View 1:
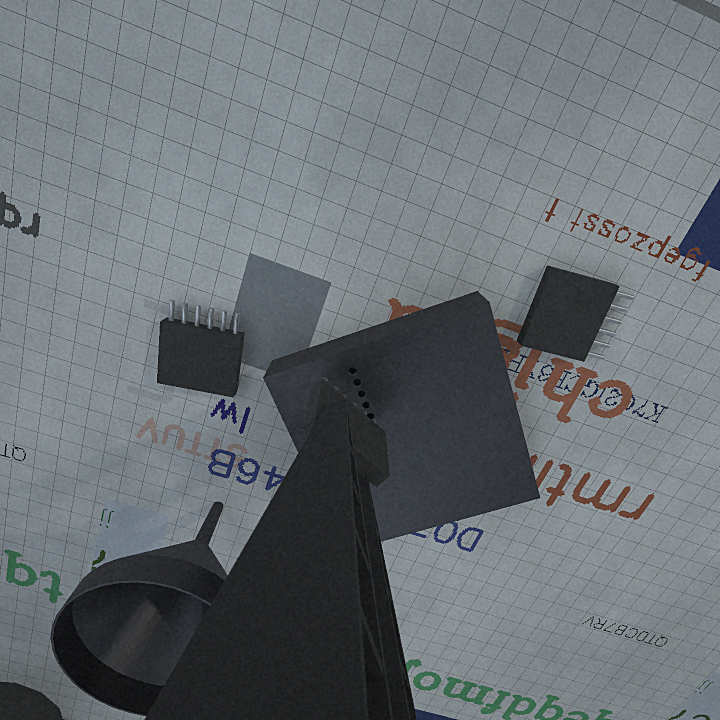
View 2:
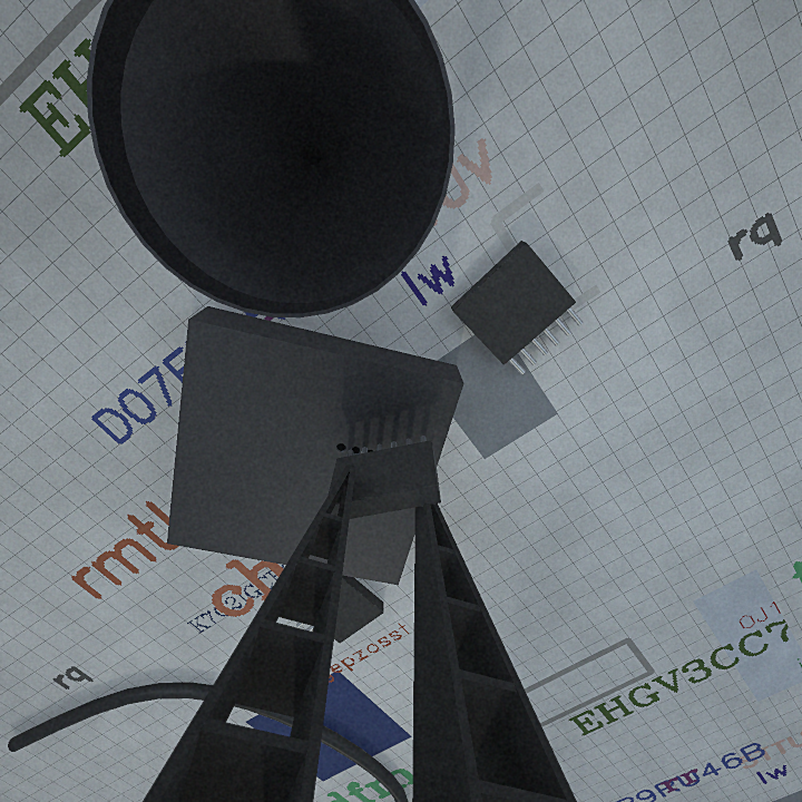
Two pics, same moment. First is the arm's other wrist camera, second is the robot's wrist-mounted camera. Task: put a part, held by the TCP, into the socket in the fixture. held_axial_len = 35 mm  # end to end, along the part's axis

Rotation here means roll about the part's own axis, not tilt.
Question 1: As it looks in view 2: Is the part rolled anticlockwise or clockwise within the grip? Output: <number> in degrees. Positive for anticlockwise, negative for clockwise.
+31
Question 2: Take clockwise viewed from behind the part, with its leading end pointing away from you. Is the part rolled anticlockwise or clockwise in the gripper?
Anticlockwise
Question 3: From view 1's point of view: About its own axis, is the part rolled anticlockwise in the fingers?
Yes
